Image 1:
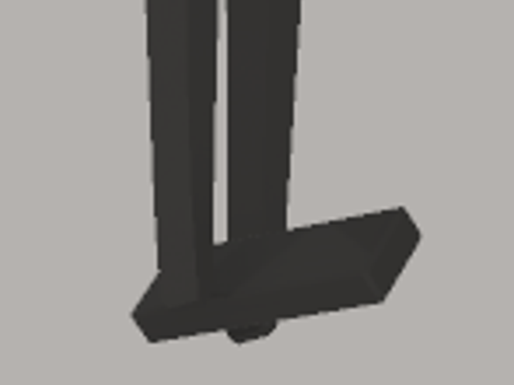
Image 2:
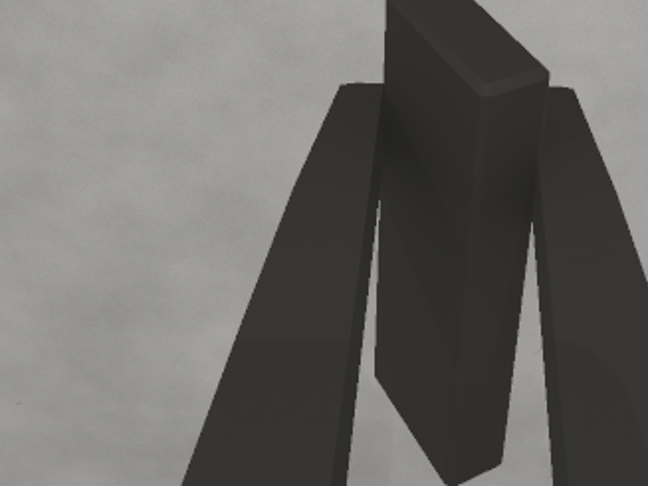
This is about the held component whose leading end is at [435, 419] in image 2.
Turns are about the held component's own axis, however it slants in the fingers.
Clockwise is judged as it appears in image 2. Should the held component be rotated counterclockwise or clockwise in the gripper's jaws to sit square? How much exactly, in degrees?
Clockwise, 31 deg

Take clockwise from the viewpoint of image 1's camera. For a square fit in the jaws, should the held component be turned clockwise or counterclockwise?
Counterclockwise
